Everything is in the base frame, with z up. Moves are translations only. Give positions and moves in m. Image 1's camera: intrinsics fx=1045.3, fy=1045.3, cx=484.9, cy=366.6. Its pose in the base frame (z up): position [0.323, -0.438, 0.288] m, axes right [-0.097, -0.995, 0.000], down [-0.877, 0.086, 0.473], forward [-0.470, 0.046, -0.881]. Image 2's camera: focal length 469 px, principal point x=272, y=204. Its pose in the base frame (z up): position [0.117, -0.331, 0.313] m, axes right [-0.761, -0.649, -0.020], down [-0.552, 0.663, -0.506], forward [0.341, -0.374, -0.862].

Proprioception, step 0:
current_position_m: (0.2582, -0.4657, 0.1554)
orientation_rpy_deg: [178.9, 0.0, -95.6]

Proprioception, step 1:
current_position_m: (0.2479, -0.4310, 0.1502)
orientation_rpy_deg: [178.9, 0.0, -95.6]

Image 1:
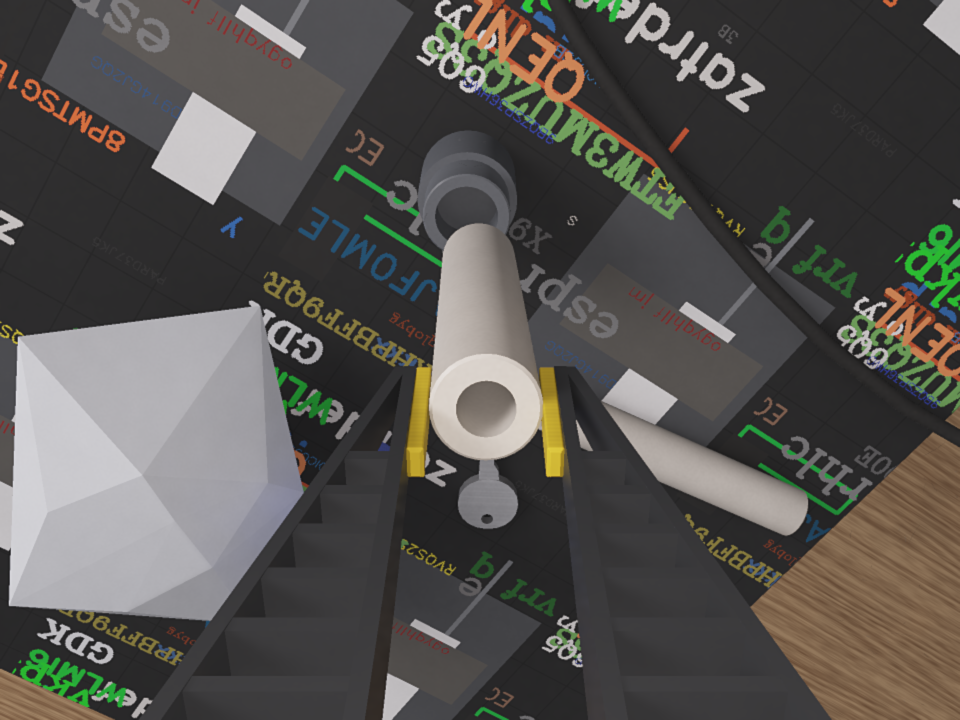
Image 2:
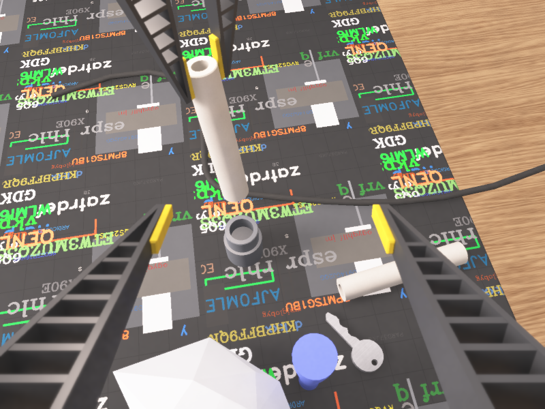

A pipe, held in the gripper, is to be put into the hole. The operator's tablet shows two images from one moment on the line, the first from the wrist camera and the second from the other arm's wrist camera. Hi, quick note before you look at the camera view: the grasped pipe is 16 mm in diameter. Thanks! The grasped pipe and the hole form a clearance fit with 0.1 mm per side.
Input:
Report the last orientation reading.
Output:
[178.9, 0.0, -95.6]
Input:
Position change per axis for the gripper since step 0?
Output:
(-0.0103, 0.0347, -0.0052)
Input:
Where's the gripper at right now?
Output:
(0.2479, -0.4310, 0.1502)
